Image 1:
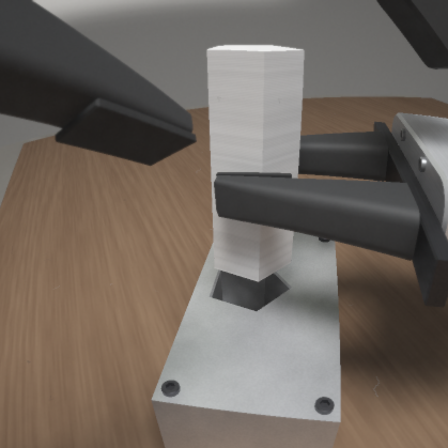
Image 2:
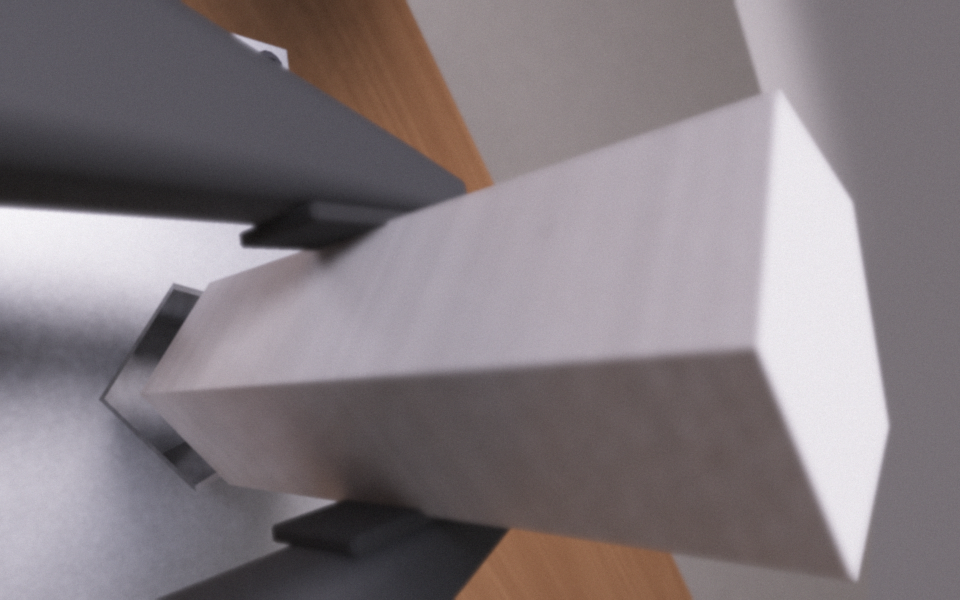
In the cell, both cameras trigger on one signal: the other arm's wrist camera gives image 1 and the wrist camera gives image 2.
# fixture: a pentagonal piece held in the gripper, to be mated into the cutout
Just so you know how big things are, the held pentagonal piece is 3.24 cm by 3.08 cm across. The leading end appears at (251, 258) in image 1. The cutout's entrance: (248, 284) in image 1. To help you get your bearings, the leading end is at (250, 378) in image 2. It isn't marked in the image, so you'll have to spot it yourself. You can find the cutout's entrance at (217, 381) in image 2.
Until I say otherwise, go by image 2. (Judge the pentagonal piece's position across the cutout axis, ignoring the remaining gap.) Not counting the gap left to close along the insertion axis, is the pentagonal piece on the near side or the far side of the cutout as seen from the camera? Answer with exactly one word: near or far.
near
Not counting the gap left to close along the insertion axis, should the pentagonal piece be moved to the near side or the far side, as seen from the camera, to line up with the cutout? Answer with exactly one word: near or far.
far
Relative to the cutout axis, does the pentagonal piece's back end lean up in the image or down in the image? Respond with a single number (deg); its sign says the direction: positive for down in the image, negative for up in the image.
1
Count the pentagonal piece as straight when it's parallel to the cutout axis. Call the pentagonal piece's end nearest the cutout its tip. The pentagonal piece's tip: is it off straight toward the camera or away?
Away, by 2°.
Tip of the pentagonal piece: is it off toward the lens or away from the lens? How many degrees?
Away from the lens, 2°
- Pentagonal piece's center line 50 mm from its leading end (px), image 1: (253, 145)
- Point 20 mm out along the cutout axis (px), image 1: (248, 245)
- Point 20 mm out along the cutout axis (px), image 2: (277, 374)
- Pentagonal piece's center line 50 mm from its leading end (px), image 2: (468, 357)
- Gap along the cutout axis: 13.6 mm
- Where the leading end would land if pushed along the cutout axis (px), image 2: (211, 382)
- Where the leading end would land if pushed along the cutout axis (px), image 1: (251, 284)
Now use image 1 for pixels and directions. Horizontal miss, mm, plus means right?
1.1 mm
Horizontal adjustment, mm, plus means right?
-1.1 mm
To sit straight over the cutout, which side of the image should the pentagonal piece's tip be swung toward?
Right
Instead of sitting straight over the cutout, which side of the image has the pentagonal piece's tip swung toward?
Left
